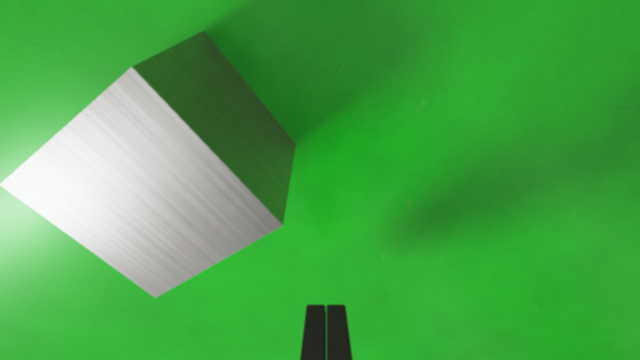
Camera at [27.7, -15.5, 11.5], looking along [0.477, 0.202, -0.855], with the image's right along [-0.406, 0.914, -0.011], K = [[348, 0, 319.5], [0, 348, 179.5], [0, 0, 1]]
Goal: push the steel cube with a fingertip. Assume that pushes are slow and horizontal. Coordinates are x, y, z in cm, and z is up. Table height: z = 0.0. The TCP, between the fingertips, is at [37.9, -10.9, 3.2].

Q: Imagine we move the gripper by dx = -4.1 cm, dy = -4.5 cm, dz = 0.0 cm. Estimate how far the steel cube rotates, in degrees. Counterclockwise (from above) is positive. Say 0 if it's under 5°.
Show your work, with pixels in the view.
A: The push goes from [326, 322] to [241, 198].
In the view, it goes mostly up.
The center of mass is at [180, 160]. Projected to the push's height, it's at [168, 175].
The push's line passes right of the center of mass.
Pushing up, right of the center of mass, turns it counterclockwise.
Answer: 21
